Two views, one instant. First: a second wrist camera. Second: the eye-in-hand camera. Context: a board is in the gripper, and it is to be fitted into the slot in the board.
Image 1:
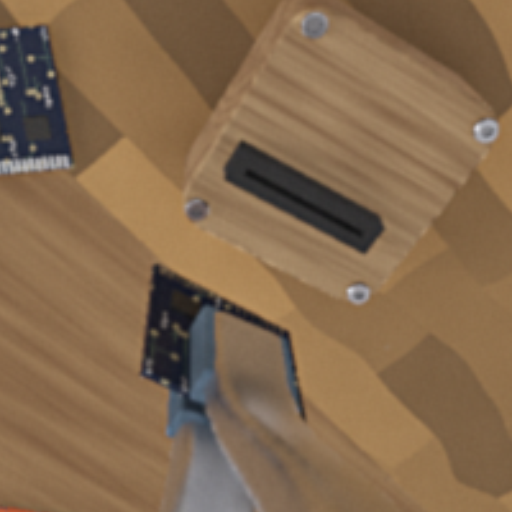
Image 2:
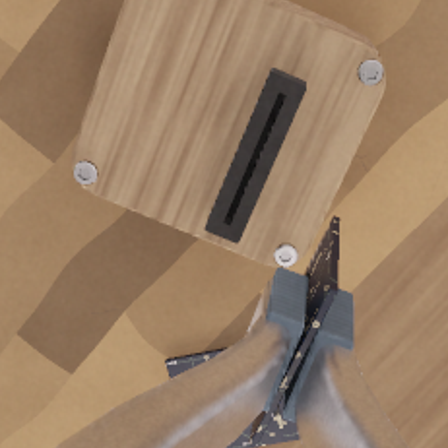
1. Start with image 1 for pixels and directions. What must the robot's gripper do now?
Swing the board's rear end 2 deg away from the camera, pivoting on its leading end. Move the board 24 mm right and 6 mm towards the camera. Then slide it straight in.
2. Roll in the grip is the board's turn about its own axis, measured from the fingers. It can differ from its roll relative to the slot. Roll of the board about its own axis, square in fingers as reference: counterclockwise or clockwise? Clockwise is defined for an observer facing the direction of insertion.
clockwise
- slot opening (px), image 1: x=306, y=204
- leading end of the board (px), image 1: x=222, y=299
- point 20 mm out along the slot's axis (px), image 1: x=315, y=241
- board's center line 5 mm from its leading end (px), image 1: x=222, y=310
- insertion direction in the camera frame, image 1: [-0.03, -0.47, 0.88]
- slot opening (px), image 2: x=253, y=161
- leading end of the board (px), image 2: x=302, y=284
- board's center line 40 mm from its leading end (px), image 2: x=292, y=367
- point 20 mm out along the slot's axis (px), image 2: x=249, y=183
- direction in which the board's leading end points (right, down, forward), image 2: [0.08, -0.37, 0.93]
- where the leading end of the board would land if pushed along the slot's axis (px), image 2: x=302, y=239
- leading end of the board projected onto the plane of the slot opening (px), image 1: x=219, y=237
